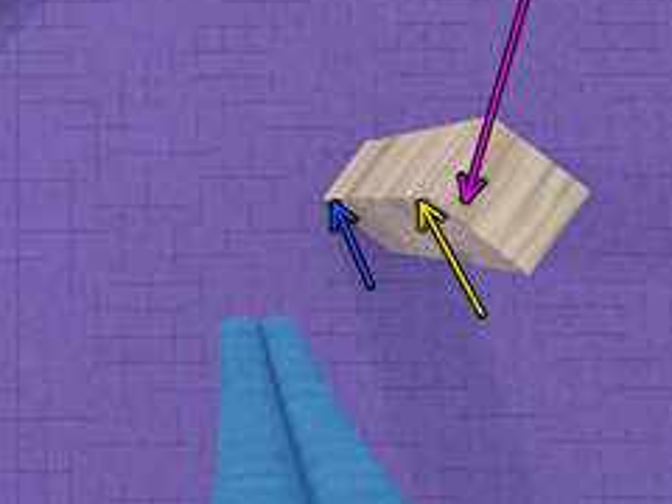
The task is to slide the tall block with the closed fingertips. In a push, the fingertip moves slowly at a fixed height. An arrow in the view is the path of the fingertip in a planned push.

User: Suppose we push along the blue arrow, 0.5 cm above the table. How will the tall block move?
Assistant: It slides, and turns clockwise by about 20° (seen from above).
